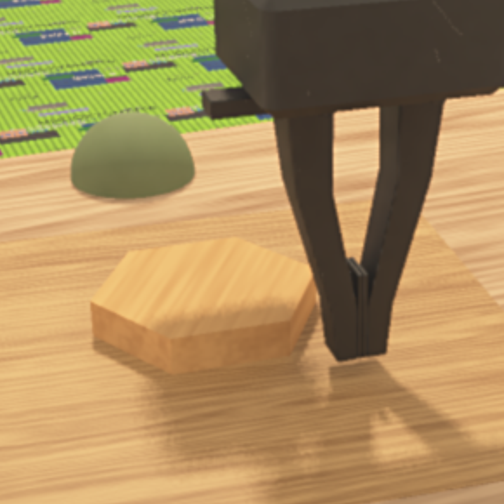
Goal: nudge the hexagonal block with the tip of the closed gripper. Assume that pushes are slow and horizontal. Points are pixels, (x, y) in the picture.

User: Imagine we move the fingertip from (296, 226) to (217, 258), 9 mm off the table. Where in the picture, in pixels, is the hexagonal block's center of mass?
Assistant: (206, 301)

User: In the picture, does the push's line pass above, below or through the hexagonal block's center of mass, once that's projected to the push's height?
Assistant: Above it

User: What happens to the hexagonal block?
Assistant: It slides, and turns counterclockwise by about 15° (seen from above).
